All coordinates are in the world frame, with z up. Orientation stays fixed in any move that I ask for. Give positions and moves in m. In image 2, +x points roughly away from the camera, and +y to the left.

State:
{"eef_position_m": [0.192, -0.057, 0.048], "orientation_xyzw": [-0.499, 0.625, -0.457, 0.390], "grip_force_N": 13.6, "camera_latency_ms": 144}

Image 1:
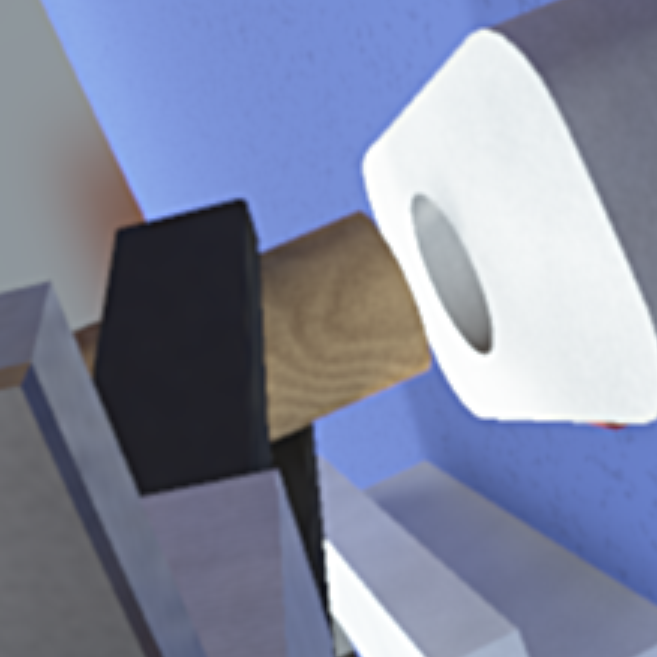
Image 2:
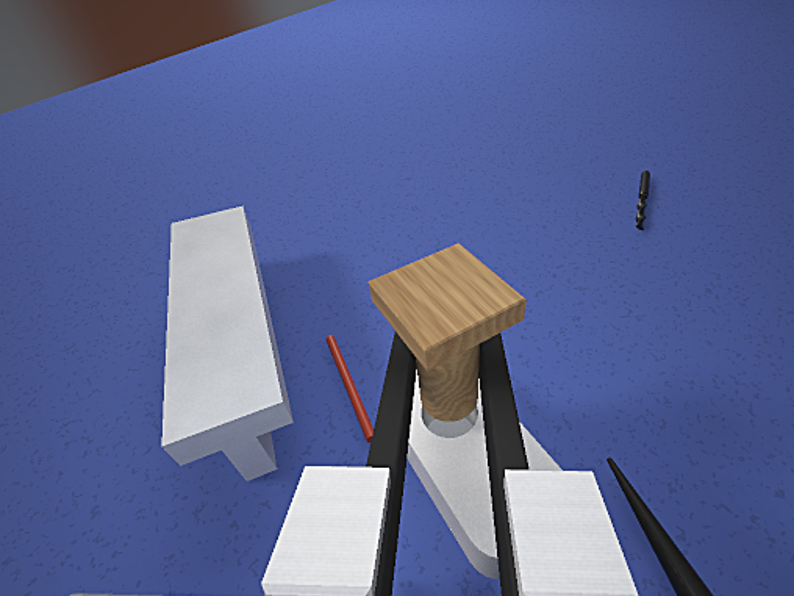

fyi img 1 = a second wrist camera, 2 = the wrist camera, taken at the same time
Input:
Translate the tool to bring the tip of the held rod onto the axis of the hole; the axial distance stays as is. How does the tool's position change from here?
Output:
[-0.002, 0.000, 0.000]
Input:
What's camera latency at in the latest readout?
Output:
144 ms
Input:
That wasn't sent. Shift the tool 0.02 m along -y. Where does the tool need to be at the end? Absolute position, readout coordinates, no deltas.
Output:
[0.192, -0.077, 0.048]
